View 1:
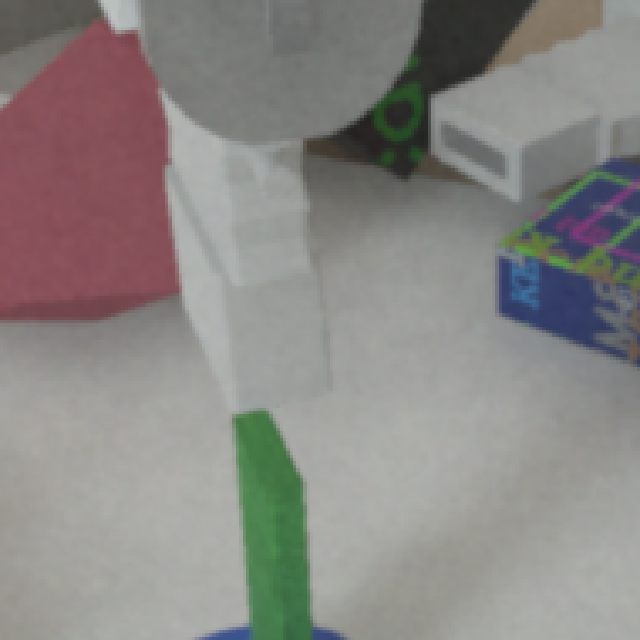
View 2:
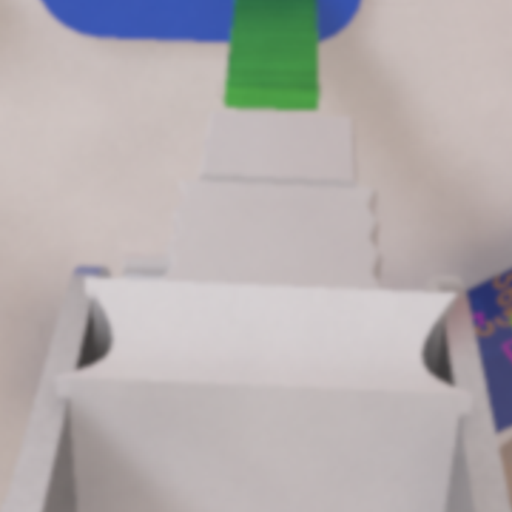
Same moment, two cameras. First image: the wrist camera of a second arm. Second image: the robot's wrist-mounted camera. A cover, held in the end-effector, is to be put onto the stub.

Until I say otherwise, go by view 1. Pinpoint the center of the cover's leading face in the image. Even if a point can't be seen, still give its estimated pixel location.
(256, 347)
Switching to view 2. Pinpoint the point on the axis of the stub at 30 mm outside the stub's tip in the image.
(266, 220)
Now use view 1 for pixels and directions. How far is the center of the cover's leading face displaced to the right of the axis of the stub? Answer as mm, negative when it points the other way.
0
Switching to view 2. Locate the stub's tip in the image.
(271, 99)
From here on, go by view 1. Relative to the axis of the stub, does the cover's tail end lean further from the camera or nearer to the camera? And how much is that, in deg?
2° nearer
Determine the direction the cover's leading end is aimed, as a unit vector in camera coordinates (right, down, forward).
[0.02, 0.75, 0.66]
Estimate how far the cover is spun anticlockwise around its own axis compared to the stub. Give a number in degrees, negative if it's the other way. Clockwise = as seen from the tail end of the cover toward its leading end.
0
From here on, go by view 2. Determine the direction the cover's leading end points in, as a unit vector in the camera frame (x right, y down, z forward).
[0.01, -0.46, 0.89]
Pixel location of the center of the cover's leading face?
(280, 143)
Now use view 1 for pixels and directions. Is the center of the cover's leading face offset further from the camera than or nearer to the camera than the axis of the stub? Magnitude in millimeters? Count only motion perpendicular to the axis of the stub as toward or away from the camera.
2 mm further
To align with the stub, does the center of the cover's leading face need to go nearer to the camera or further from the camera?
nearer
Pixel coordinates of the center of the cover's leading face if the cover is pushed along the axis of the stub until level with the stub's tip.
(263, 441)
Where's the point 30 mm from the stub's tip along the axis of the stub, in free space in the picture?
(249, 199)
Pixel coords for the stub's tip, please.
(267, 450)
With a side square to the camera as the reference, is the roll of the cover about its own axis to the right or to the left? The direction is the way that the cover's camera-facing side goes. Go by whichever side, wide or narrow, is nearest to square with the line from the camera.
right
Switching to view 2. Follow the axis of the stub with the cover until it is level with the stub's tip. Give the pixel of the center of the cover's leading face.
(282, 99)
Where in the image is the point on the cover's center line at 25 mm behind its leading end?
(274, 248)
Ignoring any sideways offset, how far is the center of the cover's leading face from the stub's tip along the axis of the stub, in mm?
12 mm
